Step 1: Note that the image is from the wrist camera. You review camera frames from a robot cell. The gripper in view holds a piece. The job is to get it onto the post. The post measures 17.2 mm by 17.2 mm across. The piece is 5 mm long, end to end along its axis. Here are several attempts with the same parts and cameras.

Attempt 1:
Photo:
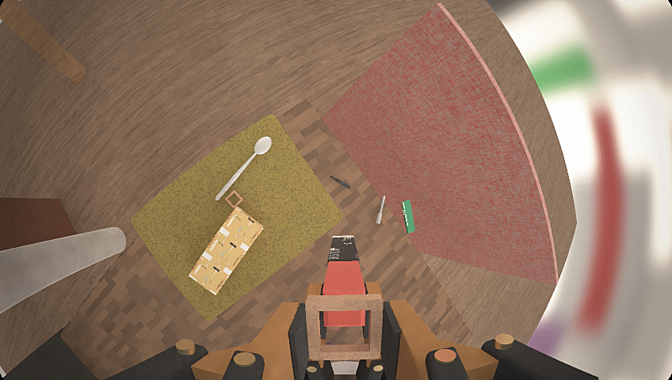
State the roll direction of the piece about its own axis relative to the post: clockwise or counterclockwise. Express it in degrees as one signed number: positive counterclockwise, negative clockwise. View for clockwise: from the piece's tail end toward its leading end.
0
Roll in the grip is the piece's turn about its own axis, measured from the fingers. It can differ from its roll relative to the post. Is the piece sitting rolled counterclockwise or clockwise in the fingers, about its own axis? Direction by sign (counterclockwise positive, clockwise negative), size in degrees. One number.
0
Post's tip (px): (344, 311)

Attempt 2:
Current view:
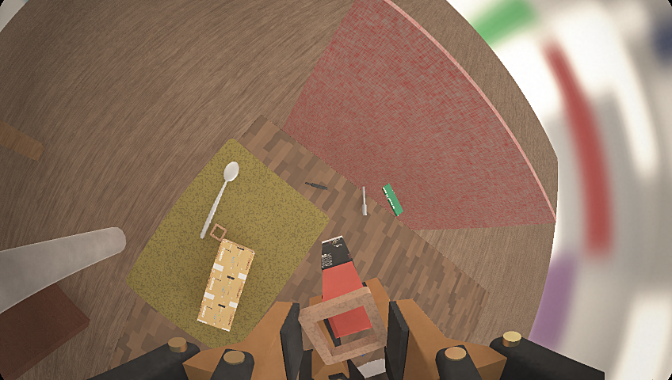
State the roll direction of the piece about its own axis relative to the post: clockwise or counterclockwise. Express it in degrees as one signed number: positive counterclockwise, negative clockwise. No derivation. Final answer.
4
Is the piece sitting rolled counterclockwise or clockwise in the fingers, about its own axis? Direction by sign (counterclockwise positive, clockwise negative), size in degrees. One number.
20
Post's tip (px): (350, 318)

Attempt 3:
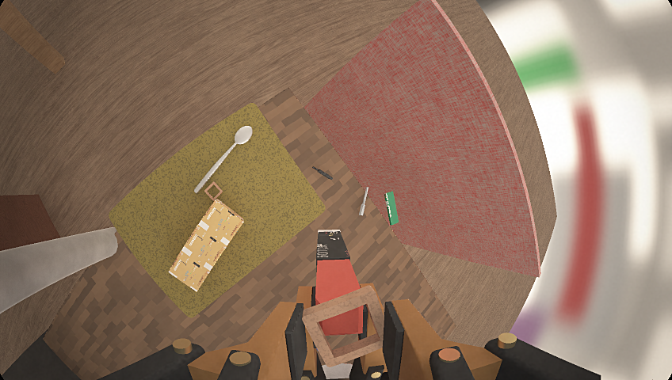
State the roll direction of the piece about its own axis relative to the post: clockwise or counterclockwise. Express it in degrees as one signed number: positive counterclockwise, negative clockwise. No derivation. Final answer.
18
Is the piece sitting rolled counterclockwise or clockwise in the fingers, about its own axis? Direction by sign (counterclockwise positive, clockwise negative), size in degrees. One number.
18
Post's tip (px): (340, 319)

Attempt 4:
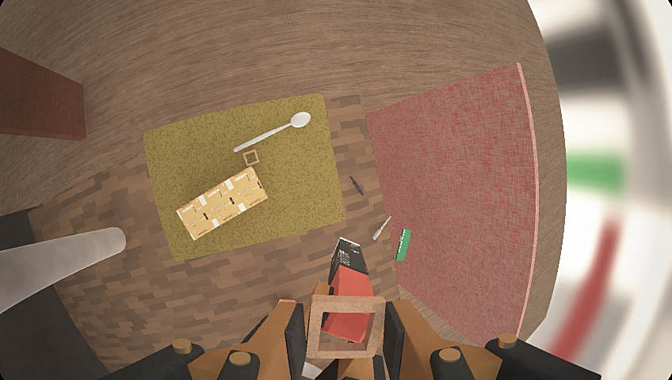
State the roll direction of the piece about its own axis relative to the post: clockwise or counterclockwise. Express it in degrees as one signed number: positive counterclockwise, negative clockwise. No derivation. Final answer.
16
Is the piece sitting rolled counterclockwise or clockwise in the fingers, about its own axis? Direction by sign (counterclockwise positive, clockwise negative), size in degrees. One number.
-9
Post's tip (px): (350, 324)

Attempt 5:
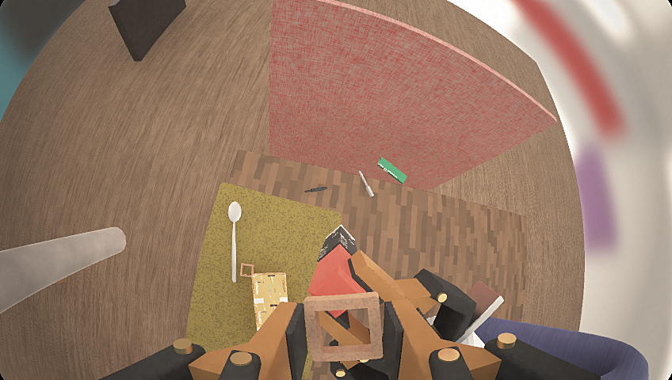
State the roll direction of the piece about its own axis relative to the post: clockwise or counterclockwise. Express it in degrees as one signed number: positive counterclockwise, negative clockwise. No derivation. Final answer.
-35
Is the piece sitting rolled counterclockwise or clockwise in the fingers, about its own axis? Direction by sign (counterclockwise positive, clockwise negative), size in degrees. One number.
5
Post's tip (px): (336, 295)

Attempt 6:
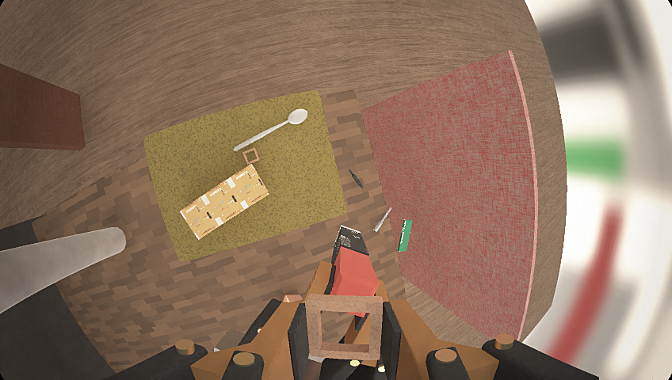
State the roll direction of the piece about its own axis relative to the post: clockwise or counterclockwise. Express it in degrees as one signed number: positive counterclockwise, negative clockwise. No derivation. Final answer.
21
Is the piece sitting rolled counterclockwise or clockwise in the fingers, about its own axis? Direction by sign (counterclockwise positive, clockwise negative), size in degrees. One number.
0
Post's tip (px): (352, 297)
